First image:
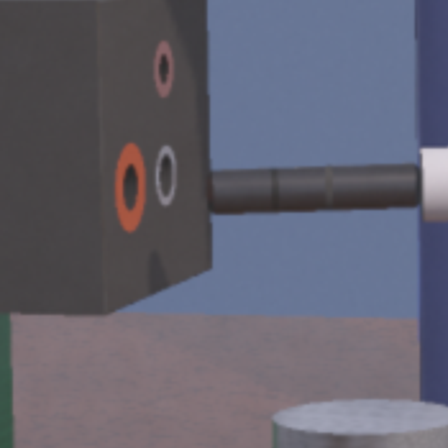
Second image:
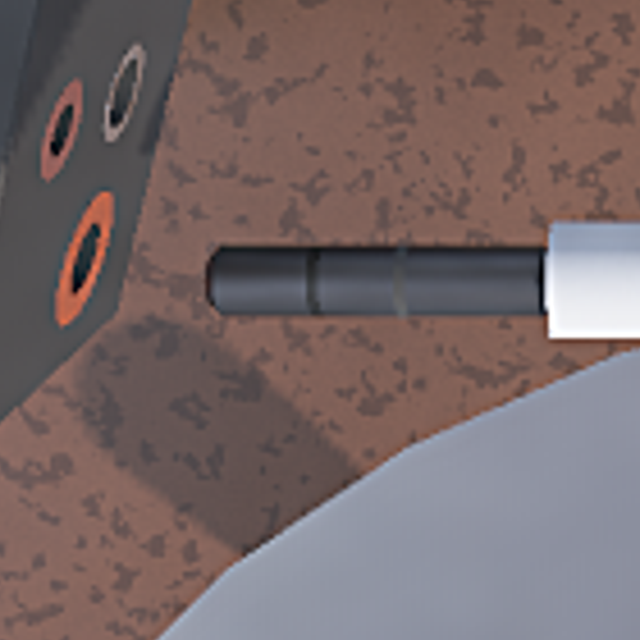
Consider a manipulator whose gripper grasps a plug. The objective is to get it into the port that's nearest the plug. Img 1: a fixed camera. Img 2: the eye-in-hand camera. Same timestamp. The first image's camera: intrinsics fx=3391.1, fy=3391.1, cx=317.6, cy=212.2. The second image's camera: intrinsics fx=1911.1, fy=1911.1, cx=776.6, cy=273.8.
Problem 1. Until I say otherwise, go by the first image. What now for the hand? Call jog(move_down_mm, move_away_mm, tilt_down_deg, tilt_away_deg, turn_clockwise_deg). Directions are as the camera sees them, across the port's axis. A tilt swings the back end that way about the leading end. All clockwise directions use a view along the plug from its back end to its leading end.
jog(-0.6, -1.2, 3, -18, 0)
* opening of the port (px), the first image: [130, 187]
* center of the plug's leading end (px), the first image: [206, 192]
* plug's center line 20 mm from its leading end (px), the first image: [350, 187]
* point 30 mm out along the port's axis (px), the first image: [336, 191]
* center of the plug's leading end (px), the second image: [212, 280]
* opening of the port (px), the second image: [84, 258]
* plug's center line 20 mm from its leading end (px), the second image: [439, 280]
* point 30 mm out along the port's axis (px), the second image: [419, 357]
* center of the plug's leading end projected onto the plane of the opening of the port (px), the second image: [90, 244]
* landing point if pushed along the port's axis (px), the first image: [133, 191]
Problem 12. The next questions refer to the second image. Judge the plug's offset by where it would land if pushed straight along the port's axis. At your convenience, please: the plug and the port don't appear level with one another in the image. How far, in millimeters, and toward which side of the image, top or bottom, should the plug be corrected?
Toward the bottom, 1.3 mm
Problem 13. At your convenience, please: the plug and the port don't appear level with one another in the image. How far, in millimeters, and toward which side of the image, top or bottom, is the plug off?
Toward the top, 1.3 mm
